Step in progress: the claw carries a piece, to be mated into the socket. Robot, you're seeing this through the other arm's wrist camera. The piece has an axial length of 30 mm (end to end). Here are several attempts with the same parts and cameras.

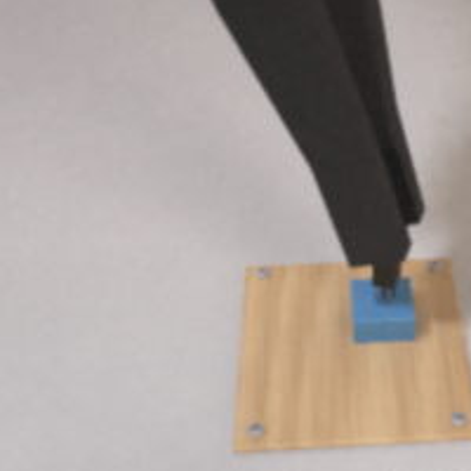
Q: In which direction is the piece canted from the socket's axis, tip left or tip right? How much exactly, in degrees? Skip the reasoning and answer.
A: 0 degrees
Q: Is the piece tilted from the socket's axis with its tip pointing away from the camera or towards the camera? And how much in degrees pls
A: 2 degrees towards
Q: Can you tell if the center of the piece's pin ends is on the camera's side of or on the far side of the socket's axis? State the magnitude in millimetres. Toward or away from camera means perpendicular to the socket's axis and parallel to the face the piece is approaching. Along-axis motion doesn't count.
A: 0.5 mm to the camera's side
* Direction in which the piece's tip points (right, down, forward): [-0.02, 0.76, 0.65]
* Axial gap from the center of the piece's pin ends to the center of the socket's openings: 0.3 mm

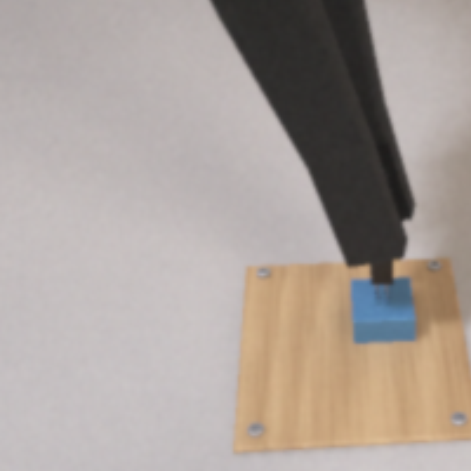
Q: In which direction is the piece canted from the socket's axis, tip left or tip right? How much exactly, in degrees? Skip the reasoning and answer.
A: 0 degrees
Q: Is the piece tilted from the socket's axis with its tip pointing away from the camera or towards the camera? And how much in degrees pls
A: 0 degrees
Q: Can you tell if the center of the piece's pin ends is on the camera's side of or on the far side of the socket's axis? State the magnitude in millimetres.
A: 0.0 mm
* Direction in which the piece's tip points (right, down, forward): [-0.02, 0.73, 0.68]
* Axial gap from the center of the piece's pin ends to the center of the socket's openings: 1.4 mm

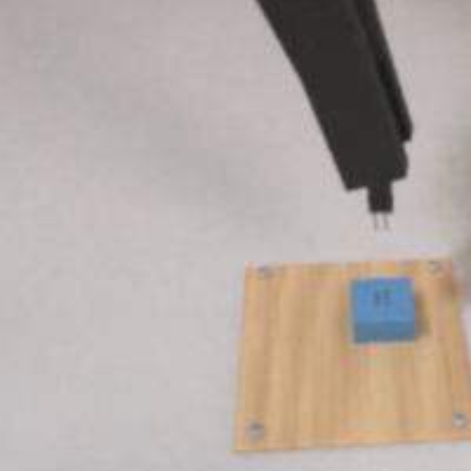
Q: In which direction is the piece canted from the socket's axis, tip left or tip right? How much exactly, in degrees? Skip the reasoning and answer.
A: 0 degrees
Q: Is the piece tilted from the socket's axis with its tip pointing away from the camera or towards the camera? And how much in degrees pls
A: 0 degrees
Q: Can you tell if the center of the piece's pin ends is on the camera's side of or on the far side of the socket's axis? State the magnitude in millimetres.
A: 0.1 mm to the far side
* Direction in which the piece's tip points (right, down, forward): [-0.02, 0.74, 0.68]
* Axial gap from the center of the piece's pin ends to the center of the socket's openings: 23.5 mm

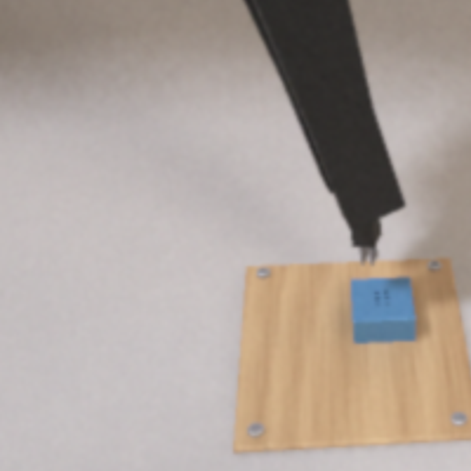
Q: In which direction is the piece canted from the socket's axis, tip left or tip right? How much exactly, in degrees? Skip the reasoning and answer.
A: 4 degrees right
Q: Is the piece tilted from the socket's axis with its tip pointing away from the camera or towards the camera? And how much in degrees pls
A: 10 degrees towards
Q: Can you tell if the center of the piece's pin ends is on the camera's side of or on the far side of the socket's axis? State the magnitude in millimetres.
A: 1.6 mm to the far side
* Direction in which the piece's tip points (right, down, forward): [0.06, 0.83, 0.55]
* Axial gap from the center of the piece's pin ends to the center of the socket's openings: 11.0 mm

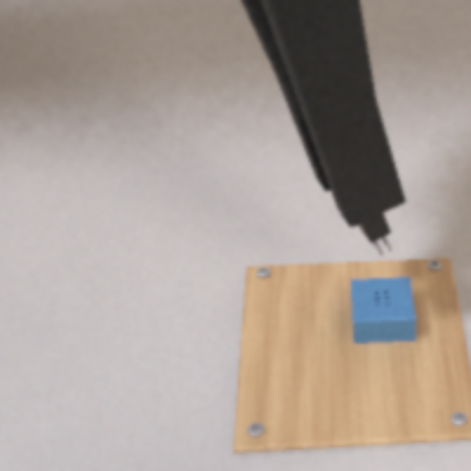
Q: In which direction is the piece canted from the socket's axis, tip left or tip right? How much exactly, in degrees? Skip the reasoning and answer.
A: 17 degrees right
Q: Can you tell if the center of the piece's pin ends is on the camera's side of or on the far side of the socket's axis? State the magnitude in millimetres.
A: 1.1 mm to the camera's side
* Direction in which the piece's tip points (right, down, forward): [0.28, 0.65, 0.71]
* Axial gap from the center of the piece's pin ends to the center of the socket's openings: 17.0 mm

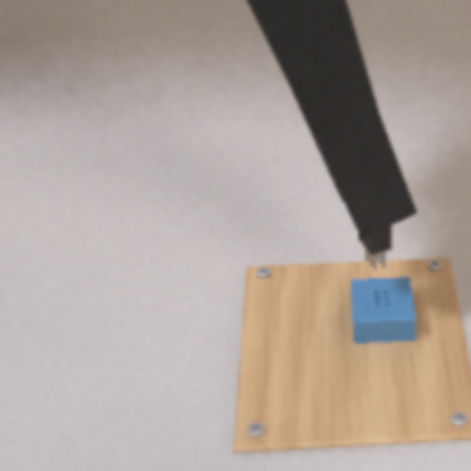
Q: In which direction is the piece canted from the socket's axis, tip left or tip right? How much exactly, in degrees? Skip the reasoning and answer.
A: 0 degrees
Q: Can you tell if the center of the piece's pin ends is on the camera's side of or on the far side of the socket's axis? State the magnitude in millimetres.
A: 0.8 mm to the camera's side
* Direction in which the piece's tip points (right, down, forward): [-0.02, 0.76, 0.65]
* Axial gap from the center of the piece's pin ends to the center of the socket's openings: 11.8 mm

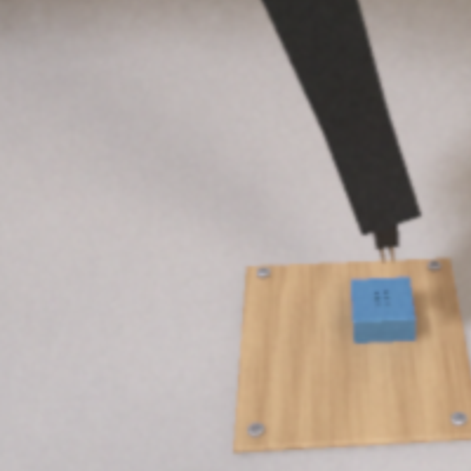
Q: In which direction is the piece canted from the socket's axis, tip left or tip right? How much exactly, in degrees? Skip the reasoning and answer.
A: 3 degrees right
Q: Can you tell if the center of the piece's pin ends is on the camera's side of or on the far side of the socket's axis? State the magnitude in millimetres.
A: 1.4 mm to the camera's side
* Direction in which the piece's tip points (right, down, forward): [0.02, 0.66, 0.75]
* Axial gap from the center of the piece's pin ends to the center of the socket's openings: 14.7 mm

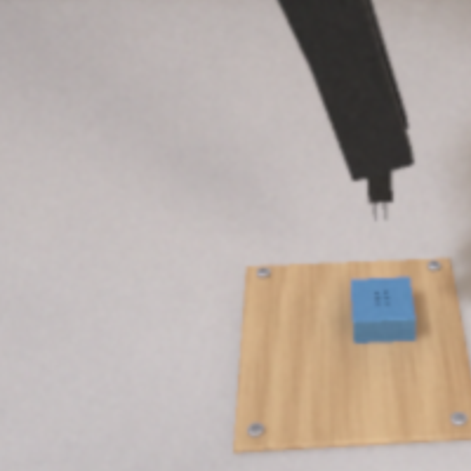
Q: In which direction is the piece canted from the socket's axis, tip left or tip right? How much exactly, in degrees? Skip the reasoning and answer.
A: 0 degrees
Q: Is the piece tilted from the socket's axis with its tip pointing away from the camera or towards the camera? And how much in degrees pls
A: 0 degrees
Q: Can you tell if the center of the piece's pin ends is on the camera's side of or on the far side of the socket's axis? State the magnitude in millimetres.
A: 0.0 mm
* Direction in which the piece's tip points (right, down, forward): [-0.02, 0.73, 0.68]
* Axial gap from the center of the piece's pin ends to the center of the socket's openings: 26.6 mm
